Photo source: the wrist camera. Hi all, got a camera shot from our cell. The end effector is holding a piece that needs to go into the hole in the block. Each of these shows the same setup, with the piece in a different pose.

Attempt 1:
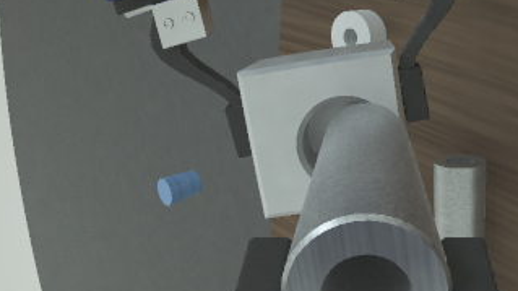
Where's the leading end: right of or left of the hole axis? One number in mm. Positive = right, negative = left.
7
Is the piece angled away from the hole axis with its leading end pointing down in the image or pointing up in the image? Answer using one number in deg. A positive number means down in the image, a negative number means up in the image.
0
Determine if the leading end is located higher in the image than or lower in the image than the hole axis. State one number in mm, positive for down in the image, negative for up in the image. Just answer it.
0
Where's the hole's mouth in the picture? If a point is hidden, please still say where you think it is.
[345, 144]

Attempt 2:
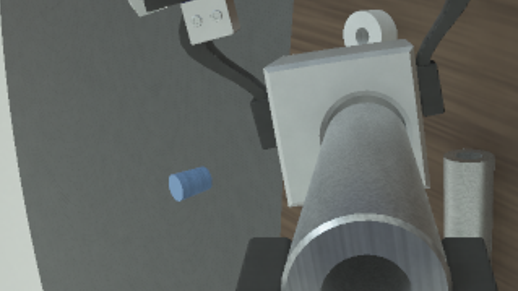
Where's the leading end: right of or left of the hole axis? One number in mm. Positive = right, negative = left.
0
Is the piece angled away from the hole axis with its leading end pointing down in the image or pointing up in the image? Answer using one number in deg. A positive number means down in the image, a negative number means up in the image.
0
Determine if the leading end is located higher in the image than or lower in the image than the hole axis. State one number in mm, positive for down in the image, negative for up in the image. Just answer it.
0
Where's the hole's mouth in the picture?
[366, 136]

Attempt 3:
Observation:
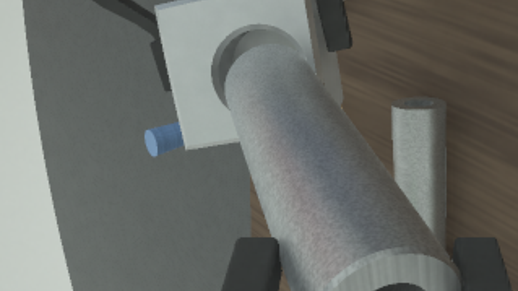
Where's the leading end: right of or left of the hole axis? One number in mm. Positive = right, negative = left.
5
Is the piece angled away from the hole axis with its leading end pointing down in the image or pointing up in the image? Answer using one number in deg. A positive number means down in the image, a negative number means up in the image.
-10
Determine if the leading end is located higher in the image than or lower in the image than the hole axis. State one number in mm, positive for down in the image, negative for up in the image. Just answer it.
3
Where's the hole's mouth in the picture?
[259, 73]

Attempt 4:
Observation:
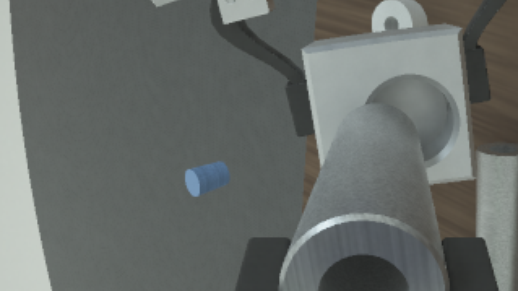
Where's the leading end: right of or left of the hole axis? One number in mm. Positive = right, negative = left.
-12
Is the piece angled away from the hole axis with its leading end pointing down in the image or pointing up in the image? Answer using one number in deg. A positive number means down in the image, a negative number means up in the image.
0
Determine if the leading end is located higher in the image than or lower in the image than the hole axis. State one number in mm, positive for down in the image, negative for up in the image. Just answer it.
8
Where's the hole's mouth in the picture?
[410, 123]

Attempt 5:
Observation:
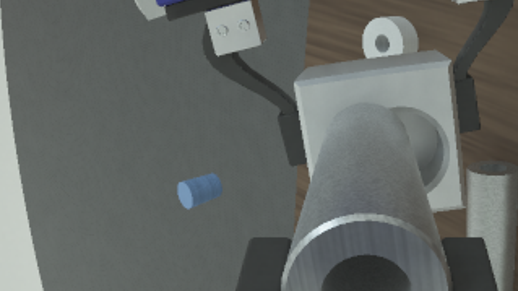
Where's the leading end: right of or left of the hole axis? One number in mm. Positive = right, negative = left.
-12
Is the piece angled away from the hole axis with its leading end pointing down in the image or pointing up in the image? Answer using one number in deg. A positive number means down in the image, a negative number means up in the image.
0
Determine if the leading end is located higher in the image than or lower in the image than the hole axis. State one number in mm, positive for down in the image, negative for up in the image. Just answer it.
-4
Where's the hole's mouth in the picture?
[401, 154]

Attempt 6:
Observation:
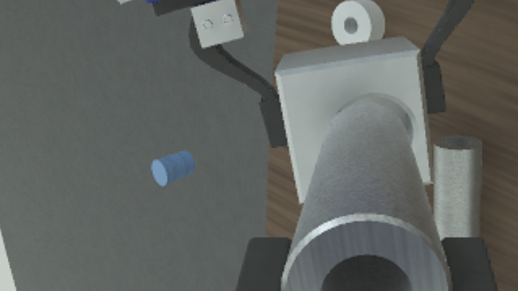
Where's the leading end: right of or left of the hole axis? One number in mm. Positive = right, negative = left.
-4
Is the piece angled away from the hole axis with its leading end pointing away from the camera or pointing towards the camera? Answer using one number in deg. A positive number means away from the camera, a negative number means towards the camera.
4
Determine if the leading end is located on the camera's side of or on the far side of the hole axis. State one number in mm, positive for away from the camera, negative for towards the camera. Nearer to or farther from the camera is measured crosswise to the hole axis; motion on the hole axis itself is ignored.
-4
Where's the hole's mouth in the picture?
[374, 136]

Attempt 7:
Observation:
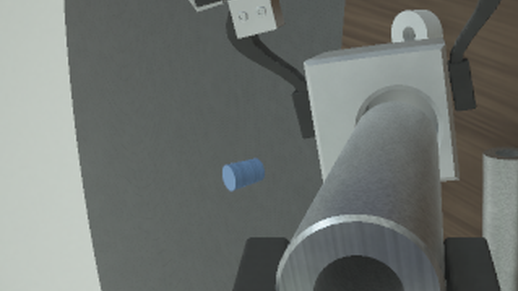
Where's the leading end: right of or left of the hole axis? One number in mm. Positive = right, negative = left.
0
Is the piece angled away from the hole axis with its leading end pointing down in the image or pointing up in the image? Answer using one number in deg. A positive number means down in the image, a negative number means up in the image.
0
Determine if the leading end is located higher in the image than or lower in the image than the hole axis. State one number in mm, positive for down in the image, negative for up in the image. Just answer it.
0
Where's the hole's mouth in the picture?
[399, 128]

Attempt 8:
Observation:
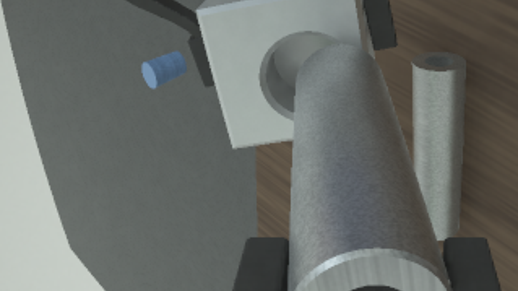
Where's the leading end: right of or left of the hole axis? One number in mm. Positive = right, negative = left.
11
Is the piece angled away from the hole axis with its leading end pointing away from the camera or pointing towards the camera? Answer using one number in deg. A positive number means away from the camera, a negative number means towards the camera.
3
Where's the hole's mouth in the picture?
[308, 78]
